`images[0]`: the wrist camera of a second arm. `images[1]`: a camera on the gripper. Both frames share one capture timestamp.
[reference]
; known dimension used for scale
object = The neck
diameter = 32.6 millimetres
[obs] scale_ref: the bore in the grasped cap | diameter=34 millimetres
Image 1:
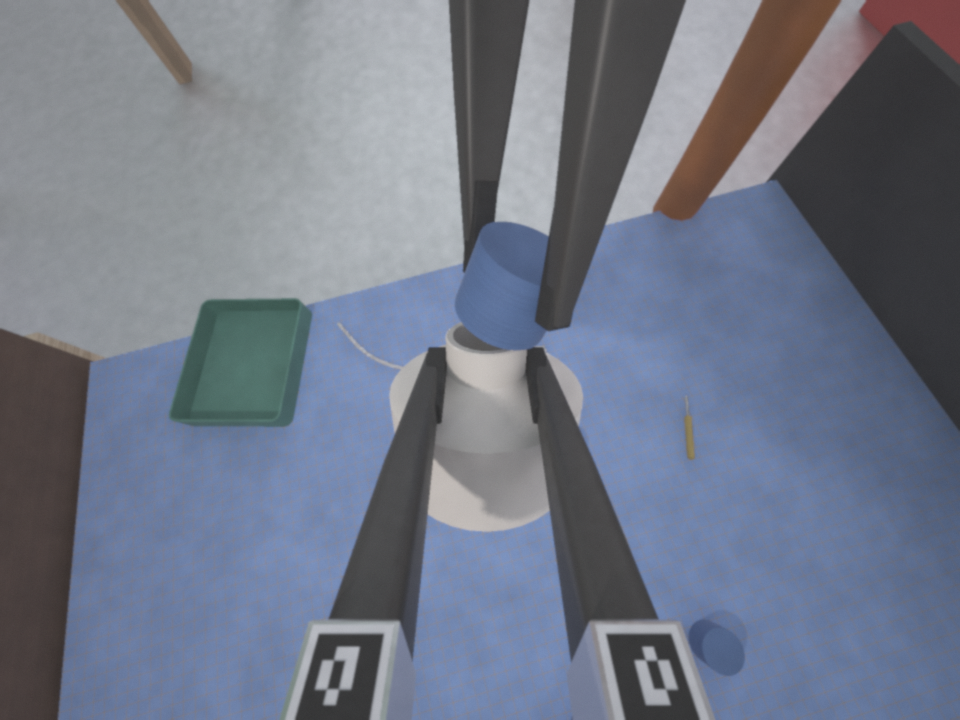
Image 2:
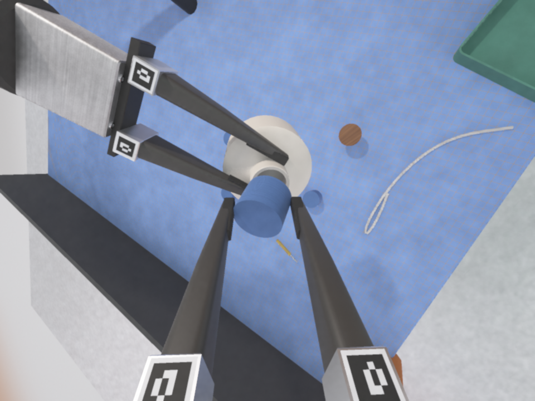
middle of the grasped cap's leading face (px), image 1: (500, 315)
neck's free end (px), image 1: (486, 334)
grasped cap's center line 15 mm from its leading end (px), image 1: (515, 285)
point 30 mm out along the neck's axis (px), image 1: (487, 259)
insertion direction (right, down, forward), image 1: [0.00, 0.86, 0.52]
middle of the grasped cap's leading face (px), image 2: (269, 194)
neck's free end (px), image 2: (270, 184)
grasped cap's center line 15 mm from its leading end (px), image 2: (263, 207)
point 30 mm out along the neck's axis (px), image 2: (274, 204)
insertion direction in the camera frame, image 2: [-0.08, -0.54, 0.84]
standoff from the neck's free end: 8 mm
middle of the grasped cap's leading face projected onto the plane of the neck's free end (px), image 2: (268, 189)
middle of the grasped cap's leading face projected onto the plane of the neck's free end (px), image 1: (499, 333)
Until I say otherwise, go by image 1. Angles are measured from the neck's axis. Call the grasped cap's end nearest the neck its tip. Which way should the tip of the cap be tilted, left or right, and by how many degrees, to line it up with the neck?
Right, 20 degrees
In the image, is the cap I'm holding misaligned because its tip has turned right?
No
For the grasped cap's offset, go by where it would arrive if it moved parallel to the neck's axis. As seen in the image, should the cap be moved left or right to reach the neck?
Left
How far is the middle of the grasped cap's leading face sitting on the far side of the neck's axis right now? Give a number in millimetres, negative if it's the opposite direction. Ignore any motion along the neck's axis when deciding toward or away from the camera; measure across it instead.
1
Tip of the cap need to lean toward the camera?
Yes
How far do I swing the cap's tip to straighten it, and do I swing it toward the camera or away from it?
14°, toward the camera
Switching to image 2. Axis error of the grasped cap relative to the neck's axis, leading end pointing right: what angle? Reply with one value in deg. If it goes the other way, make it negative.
24
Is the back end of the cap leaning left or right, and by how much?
Left, 24°
